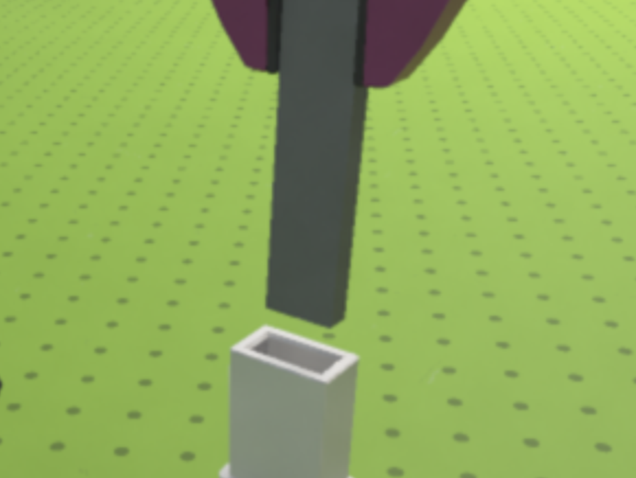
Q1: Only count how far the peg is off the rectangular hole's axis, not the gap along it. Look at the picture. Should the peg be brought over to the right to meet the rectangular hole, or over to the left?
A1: left

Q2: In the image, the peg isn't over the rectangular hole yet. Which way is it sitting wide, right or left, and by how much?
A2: Right, 1.8 mm

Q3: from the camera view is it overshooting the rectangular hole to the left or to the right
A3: to the right

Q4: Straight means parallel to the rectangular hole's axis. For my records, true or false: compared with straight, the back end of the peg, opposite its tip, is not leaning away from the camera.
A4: False

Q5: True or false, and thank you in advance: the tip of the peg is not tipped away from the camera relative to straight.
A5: True

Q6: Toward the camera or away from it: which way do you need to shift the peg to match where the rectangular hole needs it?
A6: Away
